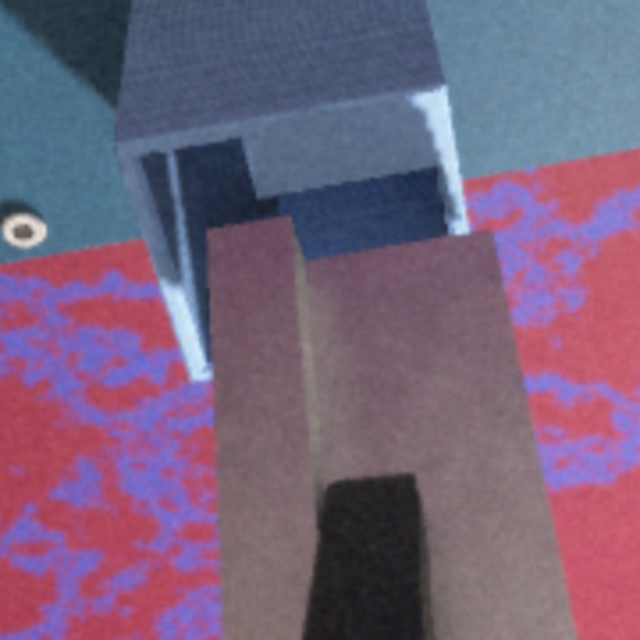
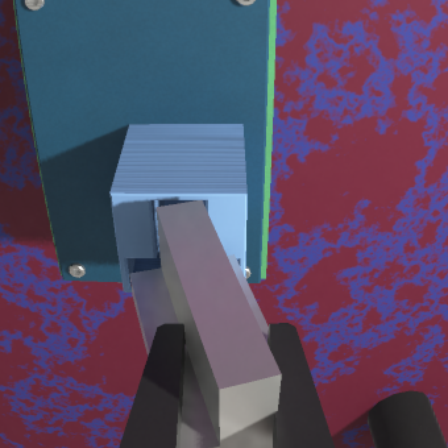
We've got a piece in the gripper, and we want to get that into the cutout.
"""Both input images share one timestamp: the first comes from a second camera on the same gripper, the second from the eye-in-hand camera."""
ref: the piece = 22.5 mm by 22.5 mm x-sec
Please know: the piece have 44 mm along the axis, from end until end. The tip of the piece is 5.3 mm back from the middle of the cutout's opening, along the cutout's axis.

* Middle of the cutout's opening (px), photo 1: (310, 244)
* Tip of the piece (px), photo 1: (366, 280)
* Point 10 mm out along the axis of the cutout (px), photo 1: (315, 322)
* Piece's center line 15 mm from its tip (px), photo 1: (386, 442)
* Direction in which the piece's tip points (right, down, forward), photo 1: [-0.12, -0.74, 0.66]
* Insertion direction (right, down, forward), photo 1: [-0.09, -0.53, 0.84]
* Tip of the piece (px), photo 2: (181, 247)
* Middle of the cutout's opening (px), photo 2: (180, 248)
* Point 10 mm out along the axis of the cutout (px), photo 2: (178, 279)
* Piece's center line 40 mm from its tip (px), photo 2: (240, 403)
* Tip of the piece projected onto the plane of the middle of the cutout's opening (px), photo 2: (183, 231)
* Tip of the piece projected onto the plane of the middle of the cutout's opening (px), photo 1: (361, 241)
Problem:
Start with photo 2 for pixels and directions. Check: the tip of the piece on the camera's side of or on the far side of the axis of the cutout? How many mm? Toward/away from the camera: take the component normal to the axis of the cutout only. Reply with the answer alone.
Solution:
Camera's side, 4.6 mm
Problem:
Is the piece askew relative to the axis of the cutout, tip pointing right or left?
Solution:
Left
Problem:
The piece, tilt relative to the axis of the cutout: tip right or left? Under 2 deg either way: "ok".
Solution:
Left
